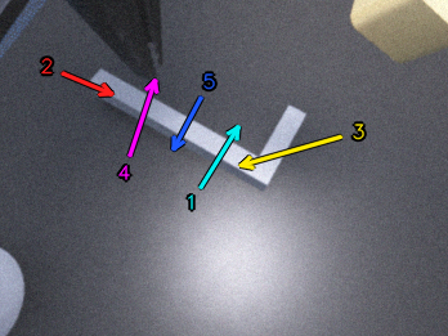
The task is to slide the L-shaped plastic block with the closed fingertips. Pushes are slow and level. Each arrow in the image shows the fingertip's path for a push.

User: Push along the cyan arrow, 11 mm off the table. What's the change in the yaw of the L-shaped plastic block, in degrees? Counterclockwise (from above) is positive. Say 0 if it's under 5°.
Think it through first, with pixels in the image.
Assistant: The push goes from (200, 187) to (238, 127).
In the image, it goes mostly up.
The center of mass is at (204, 132).
The push's line passes right of the center of mass.
Pushing up, right of the center of mass, turns it counterclockwise.
Answer: 24
